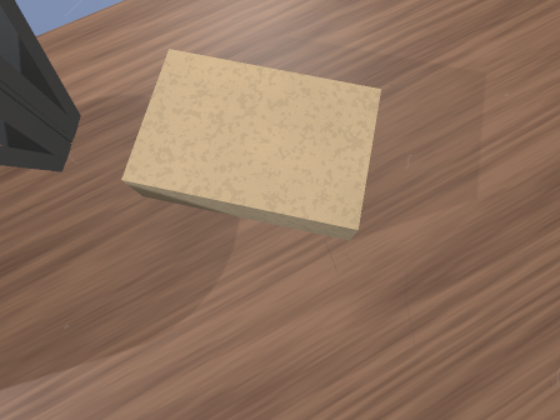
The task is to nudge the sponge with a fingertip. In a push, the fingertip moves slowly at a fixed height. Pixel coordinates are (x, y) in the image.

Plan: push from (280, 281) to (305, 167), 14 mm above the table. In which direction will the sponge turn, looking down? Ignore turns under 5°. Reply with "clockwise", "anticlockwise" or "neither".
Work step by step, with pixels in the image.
In the image, it goes mostly up.
The center of mass is at (258, 144).
The push's line passes right of the center of mass.
Pushing up, right of the center of mass, turns it counterclockwise.
Answer: anticlockwise
